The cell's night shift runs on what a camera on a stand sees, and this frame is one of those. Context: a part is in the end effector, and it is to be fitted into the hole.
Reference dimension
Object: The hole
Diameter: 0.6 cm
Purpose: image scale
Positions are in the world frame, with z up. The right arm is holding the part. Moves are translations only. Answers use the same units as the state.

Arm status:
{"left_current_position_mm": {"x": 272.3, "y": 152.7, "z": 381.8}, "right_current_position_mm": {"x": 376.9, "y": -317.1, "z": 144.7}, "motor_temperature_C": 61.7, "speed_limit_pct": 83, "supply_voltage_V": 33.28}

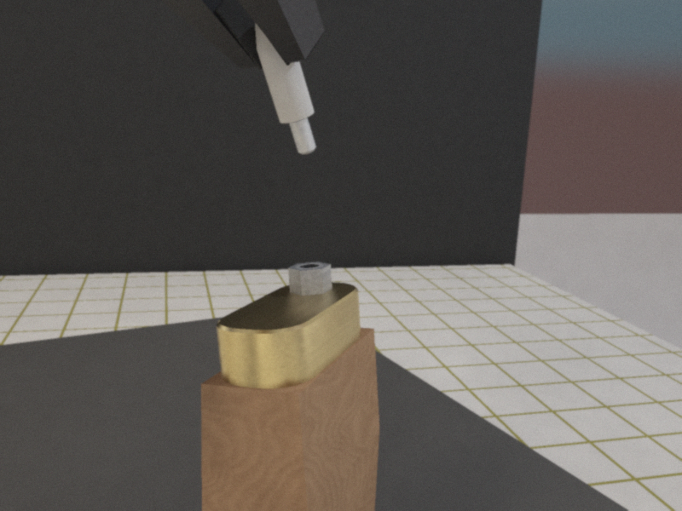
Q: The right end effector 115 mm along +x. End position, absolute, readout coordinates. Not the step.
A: {"x": 491.9, "y": -317.1, "z": 144.7}
